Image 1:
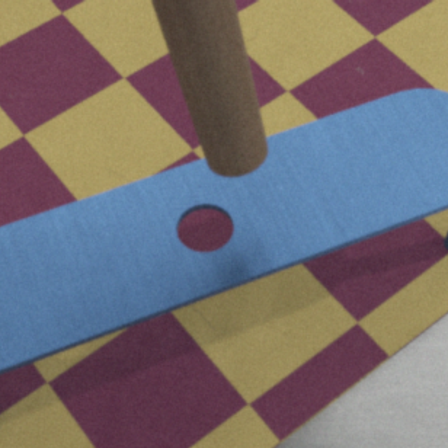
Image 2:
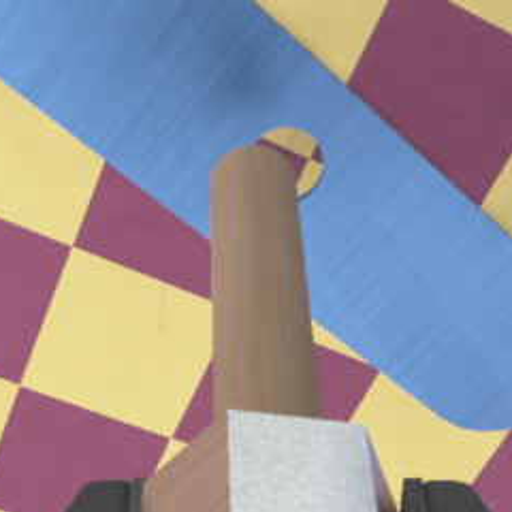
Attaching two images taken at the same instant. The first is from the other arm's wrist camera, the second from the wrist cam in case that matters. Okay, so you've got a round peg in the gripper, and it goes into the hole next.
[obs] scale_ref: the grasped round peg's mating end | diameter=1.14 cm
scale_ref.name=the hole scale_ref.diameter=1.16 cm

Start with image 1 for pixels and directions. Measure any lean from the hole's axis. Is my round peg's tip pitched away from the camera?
No.

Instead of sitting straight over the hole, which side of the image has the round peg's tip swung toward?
Right

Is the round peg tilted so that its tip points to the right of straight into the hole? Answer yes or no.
yes

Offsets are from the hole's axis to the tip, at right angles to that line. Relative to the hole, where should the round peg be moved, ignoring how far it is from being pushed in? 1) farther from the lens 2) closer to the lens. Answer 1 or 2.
2
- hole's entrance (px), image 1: (205, 227)
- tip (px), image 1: (237, 153)
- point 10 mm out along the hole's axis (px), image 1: (201, 197)
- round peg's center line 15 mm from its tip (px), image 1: (217, 85)
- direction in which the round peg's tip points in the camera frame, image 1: [0.19, 0.48, 0.86]
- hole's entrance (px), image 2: (285, 166)
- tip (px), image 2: (252, 184)
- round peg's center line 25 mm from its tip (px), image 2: (260, 307)
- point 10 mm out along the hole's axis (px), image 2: (289, 193)
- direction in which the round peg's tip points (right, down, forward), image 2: [-0.05, -0.77, 0.64]
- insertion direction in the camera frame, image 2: [-0.05, -0.62, 0.78]
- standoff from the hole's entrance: 19 mm
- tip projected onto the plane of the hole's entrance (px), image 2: (248, 133)
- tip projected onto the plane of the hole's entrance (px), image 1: (239, 216)
